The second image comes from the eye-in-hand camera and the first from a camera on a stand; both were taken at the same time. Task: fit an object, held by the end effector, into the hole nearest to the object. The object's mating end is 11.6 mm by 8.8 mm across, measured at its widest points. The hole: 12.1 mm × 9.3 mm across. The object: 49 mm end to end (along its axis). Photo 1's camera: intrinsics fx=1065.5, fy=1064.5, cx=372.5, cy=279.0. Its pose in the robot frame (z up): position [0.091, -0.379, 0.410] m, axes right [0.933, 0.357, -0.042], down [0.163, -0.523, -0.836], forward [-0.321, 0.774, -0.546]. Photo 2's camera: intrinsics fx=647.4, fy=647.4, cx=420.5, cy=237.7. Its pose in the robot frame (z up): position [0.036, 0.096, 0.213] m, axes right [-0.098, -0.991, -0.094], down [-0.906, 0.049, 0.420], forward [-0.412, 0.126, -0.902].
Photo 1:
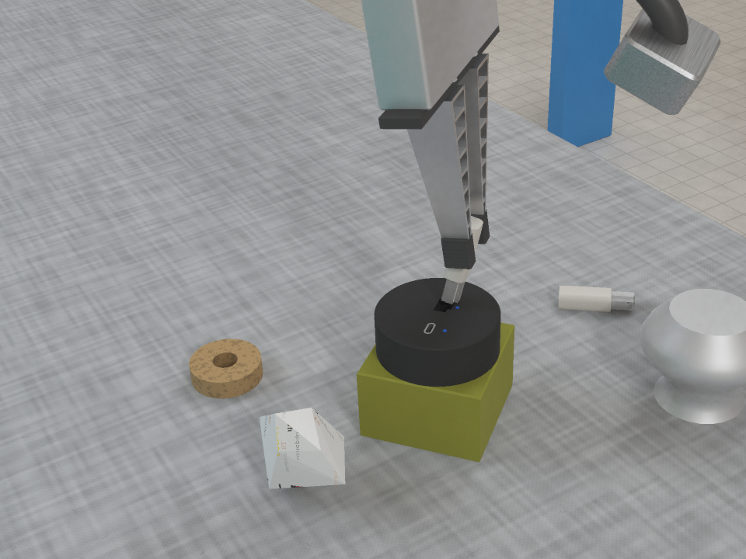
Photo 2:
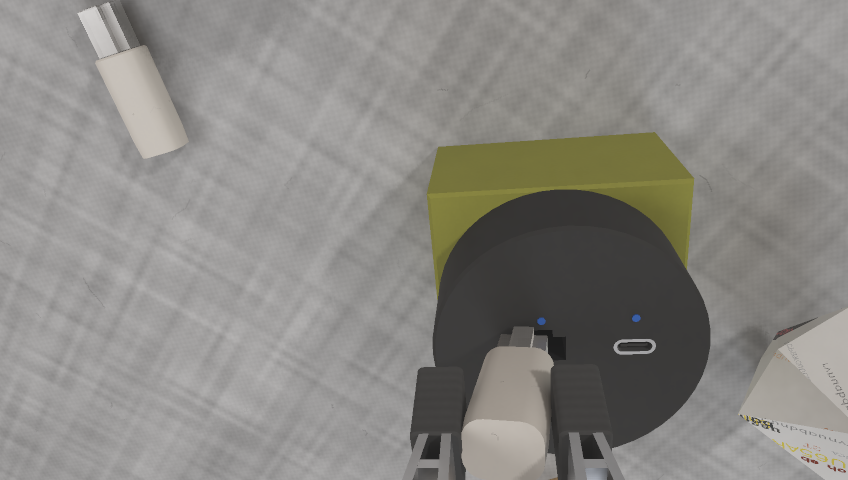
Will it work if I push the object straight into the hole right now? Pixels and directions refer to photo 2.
No. Tilt the object's tail end 6.3° right and 12.3° away from the camera, pivoting on its leading end. Move the object 4.3 mm right and 2.8 mm away from the camera. Then push it straight in.
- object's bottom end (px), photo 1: (449, 298)
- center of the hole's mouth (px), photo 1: (442, 305)
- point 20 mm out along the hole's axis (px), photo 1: (442, 275)
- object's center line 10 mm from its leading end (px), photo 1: (453, 283)
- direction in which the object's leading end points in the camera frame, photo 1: [-0.19, 0.84, 0.50]
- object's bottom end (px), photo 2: (524, 346)
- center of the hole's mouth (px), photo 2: (542, 349)
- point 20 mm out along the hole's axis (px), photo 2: (548, 399)
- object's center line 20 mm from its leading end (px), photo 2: (517, 381)
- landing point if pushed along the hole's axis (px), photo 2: (524, 341)
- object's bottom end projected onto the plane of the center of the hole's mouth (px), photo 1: (449, 301)
